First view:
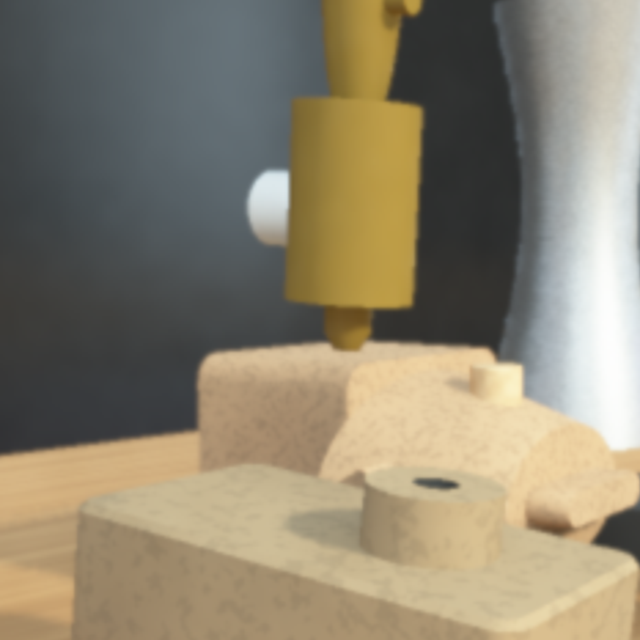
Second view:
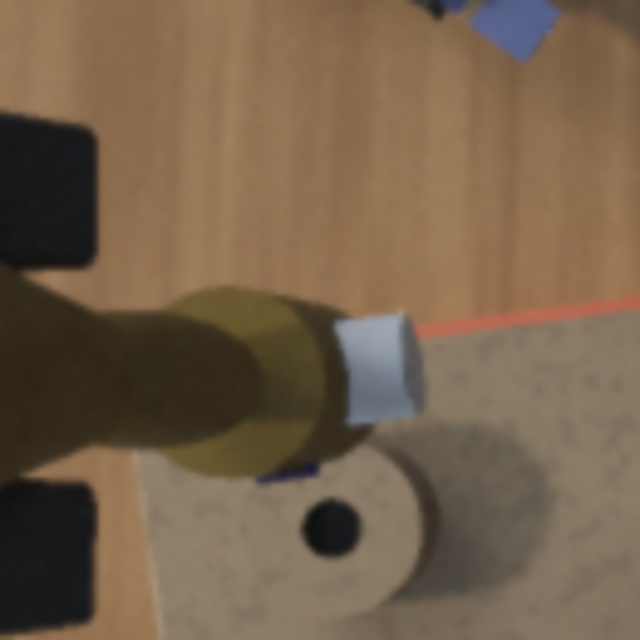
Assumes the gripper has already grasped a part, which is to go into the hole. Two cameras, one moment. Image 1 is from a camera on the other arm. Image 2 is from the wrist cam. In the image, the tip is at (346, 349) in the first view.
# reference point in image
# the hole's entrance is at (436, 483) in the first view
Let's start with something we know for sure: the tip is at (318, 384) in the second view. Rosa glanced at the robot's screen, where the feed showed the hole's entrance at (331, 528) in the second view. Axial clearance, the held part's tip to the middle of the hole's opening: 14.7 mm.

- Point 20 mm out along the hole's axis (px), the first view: (454, 300)
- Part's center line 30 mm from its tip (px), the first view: (360, 43)
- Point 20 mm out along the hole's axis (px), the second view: (255, 549)
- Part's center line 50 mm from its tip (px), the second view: (78, 378)
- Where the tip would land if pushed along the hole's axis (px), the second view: (368, 384)
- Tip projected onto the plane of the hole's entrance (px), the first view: (334, 492)
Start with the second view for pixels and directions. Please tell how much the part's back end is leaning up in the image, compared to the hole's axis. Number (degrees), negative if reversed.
0
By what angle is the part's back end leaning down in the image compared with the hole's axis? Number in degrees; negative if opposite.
0
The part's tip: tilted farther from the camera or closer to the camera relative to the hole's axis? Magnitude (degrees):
Farther, 3 degrees
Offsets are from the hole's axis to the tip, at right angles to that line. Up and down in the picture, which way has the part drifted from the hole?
Up
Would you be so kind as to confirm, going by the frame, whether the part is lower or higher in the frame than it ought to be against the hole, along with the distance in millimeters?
Higher, 11.9 mm
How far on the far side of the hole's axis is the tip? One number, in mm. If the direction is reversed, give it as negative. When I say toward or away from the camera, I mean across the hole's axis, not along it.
-5.0
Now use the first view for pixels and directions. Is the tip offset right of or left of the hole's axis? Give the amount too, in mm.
Left, 10.5 mm
